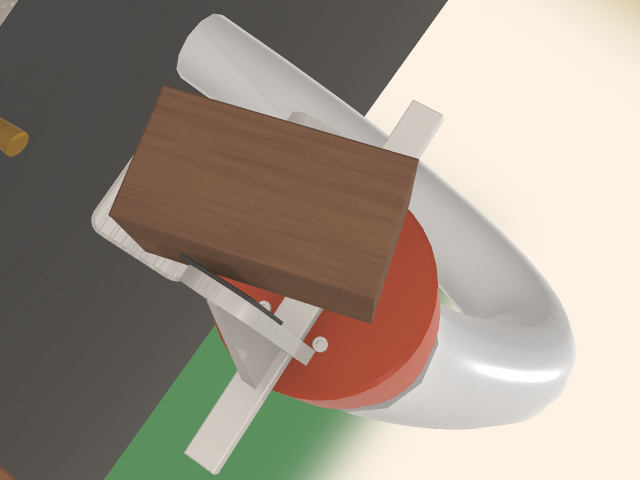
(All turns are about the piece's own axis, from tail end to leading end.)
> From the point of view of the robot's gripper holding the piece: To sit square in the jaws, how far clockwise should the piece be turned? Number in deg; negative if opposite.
-15

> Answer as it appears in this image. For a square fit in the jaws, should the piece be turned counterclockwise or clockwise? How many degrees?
15° clockwise
